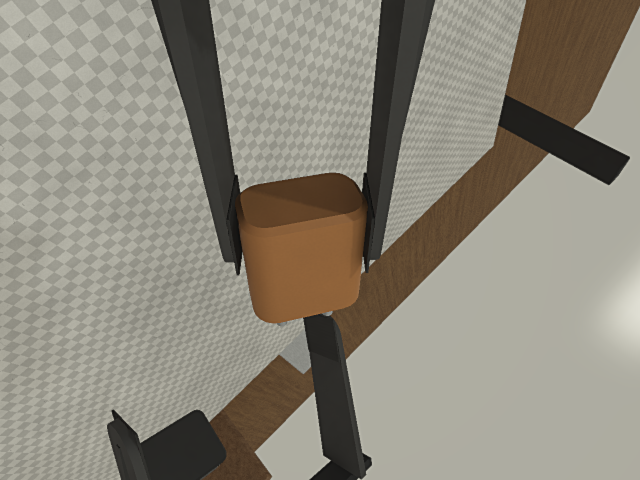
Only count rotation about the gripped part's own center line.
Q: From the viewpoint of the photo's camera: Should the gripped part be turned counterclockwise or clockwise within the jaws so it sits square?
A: clockwise
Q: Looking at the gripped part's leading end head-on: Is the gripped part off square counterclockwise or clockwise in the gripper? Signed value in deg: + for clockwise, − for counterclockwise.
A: 14.1
